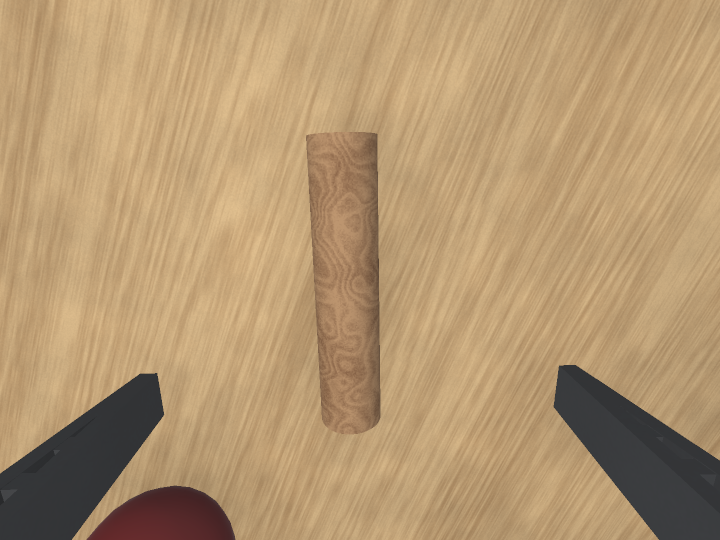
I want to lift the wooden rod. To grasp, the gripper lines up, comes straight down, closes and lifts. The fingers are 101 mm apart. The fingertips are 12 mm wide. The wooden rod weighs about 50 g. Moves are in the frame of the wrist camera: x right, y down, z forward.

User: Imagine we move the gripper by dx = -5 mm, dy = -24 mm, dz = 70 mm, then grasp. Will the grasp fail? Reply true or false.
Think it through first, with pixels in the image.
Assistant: Open fingertips: (232, 288) and (463, 284)
Their height above the table: 18 mm
Way in: clear.
The fingers overlap it by 11 mm from their tips.
Width at the pads: 27 mm
Once gripped, the pads press on it about 15° from head-on.
Weight: about 50 g
Center of mass: (346, 288), 2 mm horizontally from the middle of where it's gripped
The pads can hold that.
Answer: false
